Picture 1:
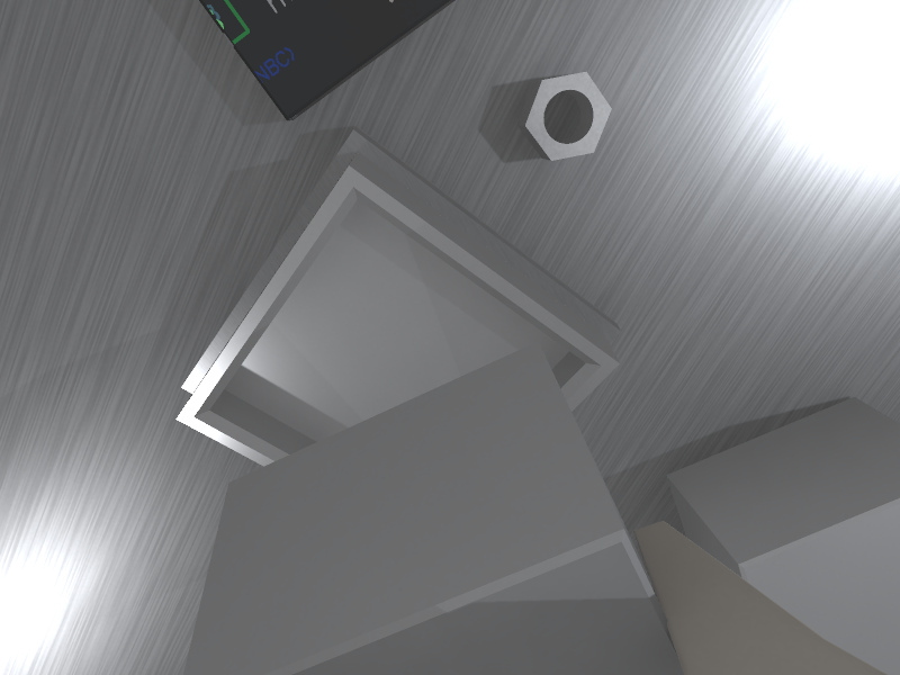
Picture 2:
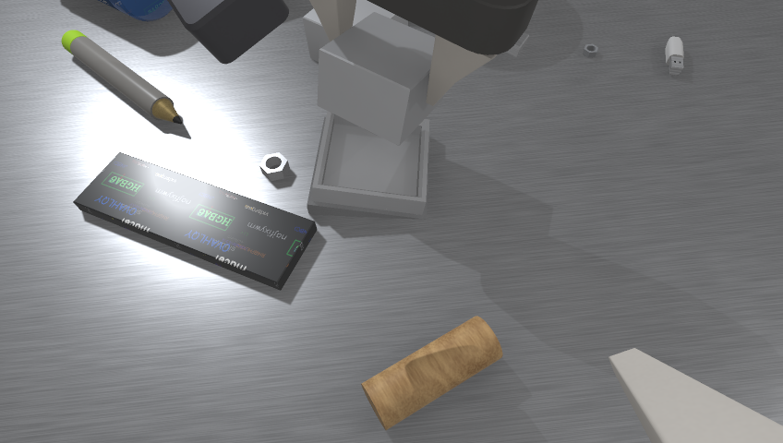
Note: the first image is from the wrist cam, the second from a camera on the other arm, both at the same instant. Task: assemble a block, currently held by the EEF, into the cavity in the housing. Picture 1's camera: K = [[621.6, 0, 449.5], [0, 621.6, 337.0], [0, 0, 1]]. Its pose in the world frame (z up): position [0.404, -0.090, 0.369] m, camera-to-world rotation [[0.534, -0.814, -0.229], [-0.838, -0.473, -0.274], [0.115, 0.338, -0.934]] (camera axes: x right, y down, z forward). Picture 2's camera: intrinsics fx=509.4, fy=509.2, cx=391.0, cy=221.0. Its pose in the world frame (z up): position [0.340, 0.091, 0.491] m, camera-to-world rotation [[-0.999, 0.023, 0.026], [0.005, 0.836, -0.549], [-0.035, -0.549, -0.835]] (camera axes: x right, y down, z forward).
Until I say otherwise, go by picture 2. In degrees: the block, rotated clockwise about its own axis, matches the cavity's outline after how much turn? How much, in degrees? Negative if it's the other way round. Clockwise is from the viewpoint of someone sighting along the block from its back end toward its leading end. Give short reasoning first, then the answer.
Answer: Across its leading end, its midline runs from (344, 86) to (420, 122)
Matched to the cavity, that would run from (337, 97) to (425, 110)
So it's rolled about 27° clockwise
Answer: -27

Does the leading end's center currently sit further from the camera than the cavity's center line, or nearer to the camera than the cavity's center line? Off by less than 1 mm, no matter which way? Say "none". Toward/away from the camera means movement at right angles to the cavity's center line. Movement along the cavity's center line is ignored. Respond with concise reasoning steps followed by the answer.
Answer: Picture 2: leading end at (381, 103), cavity at (374, 151)
Picture 1: leading end at (450, 513), cavity at (394, 391)
Let g be the gap along the axis, d the offset away from picture 2's camera, and s the offset to the right in picture 2
s ≈ 0.4 mm
In picture 2 it looks 28.7 mm out along the axis: 0.65 g + 0.76 d = 28.7
In picture 1 it looks 12.5 mm across the axis (right is positive): 0.86 d - 0.51 s = 12.5
Solving: g = 26.9 mm, d = 14.8 mm
Answer: further

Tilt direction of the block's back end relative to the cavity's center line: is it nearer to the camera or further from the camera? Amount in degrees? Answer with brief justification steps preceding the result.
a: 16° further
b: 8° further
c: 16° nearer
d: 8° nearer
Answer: If it were straight, the block would be seen about 46° from end-on
It's seen about 54° from end-on
Its back end leans 54 - 46 = 8° further from the camera, so its leading end points nearer to the camera
Answer: b
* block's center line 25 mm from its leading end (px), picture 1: (472, 642)
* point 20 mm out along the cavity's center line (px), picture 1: (388, 449)
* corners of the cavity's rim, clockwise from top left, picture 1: (356, 202), (588, 367), (423, 534), (206, 415)
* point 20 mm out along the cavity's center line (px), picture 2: (377, 129)
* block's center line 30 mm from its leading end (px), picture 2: (388, 59)
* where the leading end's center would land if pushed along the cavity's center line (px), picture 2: (377, 134)
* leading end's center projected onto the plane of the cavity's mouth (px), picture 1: (447, 427)

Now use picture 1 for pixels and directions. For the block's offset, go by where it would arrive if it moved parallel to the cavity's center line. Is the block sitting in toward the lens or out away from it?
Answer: out

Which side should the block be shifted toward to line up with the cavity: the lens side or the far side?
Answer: the lens side

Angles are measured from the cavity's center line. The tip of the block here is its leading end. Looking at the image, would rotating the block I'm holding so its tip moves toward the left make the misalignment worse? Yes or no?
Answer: Yes

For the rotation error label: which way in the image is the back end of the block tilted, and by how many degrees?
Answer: Right, 6°
